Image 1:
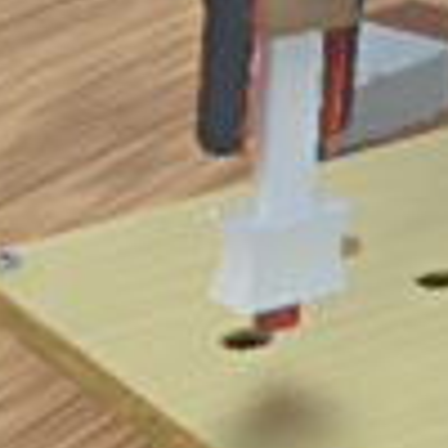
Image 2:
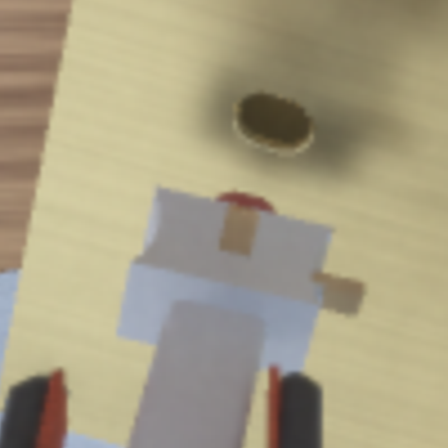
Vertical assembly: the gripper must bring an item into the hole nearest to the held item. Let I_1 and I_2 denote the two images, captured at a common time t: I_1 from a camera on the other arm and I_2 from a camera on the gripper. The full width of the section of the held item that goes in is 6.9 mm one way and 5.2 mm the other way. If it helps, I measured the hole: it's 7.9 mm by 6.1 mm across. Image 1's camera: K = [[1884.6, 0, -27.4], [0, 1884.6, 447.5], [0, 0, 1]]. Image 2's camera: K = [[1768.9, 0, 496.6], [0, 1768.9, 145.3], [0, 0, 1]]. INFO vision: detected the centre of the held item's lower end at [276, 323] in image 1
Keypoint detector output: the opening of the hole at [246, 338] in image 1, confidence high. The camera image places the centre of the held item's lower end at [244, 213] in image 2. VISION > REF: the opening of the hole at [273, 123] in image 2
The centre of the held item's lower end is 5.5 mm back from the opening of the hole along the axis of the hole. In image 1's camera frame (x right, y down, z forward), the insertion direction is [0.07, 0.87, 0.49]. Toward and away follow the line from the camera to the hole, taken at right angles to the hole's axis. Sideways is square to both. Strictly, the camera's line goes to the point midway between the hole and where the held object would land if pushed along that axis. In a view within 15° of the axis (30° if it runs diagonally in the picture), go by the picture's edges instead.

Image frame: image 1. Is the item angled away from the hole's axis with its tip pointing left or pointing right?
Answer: Left
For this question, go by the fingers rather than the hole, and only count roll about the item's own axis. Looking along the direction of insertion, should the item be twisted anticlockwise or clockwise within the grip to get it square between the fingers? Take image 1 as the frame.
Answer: anticlockwise
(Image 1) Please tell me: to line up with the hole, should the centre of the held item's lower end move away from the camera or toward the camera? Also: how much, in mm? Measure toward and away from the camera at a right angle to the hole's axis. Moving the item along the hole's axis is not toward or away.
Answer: Away, 6 mm
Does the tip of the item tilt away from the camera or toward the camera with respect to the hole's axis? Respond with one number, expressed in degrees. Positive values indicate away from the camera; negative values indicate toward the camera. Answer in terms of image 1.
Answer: -2.0
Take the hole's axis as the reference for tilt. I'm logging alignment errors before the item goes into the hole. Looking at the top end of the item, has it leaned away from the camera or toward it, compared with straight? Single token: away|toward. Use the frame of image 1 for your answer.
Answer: away
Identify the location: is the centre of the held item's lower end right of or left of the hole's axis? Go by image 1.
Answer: Right
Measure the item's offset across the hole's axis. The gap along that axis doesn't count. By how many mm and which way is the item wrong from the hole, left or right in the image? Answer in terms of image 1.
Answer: 4 mm right
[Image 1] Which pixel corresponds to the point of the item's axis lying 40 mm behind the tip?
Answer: [291, 47]
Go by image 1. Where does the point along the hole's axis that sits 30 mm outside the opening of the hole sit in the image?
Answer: [246, 145]
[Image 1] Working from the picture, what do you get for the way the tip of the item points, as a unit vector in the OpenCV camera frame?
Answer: [0.02, 0.88, 0.47]
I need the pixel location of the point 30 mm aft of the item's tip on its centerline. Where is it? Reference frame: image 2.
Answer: [193, 414]
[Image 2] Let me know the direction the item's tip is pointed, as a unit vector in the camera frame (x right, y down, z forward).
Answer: [0.03, -0.55, 0.84]
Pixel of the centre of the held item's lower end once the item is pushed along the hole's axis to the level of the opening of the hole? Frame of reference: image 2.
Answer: [255, 182]
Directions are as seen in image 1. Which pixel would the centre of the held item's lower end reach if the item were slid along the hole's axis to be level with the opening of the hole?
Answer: [275, 358]
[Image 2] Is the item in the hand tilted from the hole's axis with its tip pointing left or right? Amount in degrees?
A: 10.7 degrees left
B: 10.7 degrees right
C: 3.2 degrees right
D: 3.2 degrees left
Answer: D
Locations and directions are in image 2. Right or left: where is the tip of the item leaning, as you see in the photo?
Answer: left
